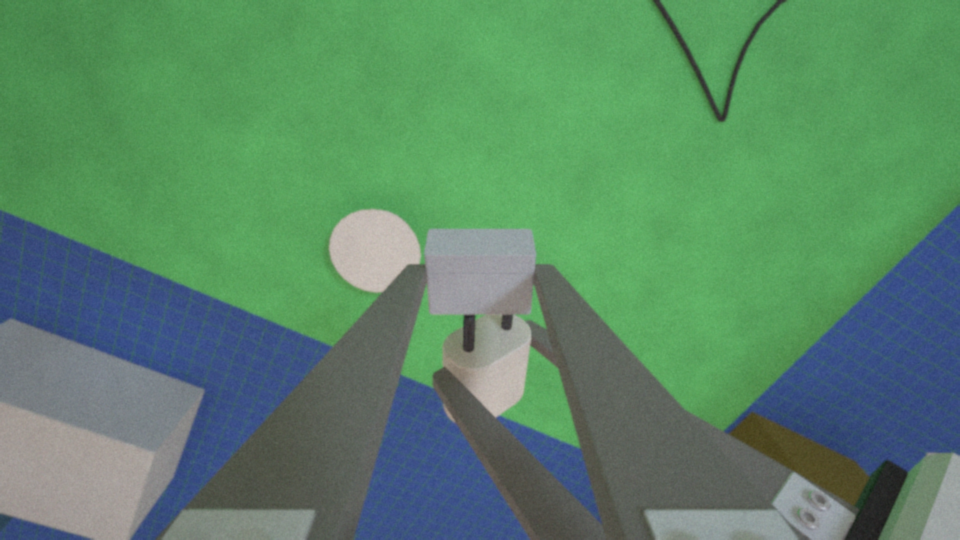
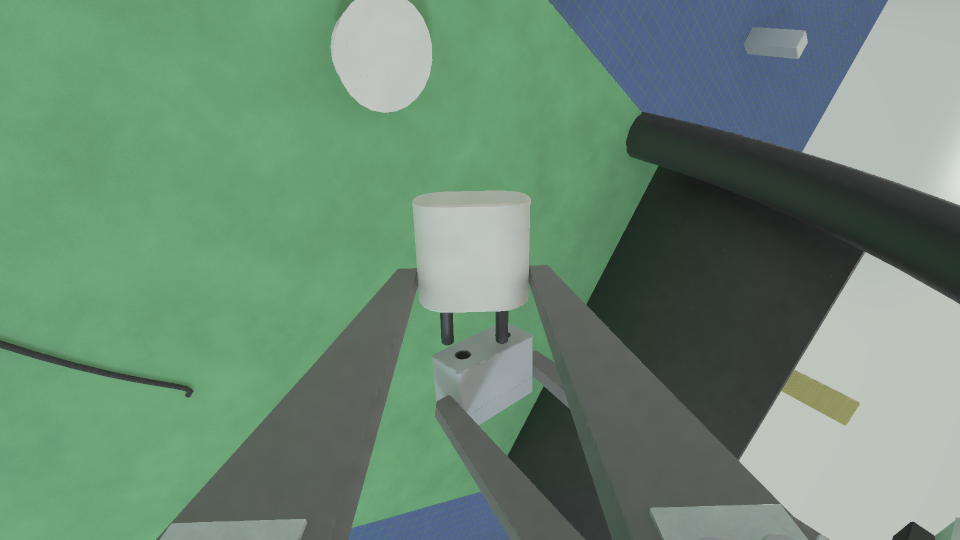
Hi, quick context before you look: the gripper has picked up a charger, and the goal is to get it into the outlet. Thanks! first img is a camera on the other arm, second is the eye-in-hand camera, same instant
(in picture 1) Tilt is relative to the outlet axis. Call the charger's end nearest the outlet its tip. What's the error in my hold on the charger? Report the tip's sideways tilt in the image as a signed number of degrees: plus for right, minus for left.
2°

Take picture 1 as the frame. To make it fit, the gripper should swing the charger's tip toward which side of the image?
Left

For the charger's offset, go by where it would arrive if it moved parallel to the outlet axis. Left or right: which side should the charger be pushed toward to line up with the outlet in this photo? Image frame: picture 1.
left
